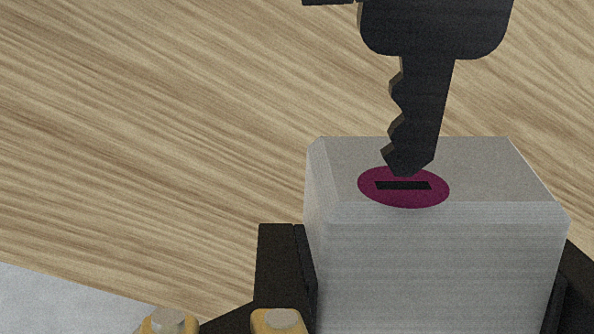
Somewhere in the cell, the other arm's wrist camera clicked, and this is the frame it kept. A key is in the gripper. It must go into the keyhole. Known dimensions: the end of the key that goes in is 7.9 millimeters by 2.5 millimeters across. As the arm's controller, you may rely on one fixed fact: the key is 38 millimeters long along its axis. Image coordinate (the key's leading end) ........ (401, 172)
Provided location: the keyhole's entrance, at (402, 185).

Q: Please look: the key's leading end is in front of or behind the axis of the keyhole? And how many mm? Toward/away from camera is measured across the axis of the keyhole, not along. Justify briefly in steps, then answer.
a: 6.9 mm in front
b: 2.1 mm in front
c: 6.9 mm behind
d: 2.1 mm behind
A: Tip at (401, 172), keyhole at (402, 185)
Gap along the axis ≈ 3.2 mm
Pushed straight in, it lands at (398, 191)
Its miss has a component of 6.4 px toward the viewer
Scale that way ≈ 3.06 px/mm
Offset = 6.4 / 3.06 = 2.1 mm
Answer: b
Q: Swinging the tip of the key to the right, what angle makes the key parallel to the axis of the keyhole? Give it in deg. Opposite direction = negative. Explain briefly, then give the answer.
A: Tip at (401, 172)
20 mm back along its center line: (426, 41)
If it were straight, that would be at (419, 40)
The difference has a component of 7.6 px to the right
At about 7.63 px/mm, that's 7.6 / 7.63 = 1.0 mm
Its back end leans asin(1.0 / 20) = 3° that way, so its tip points to the left
Answer: +3
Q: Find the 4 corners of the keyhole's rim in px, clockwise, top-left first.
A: (374, 181), (427, 181), (432, 190), (377, 190)
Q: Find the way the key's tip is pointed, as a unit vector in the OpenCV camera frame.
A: [-0.05, 0.85, 0.53]
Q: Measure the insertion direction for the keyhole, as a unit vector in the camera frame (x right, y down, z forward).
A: [0.00, 0.85, 0.52]
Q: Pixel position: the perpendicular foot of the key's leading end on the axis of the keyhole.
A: (405, 167)
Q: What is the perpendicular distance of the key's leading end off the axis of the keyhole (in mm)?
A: 2.2 mm
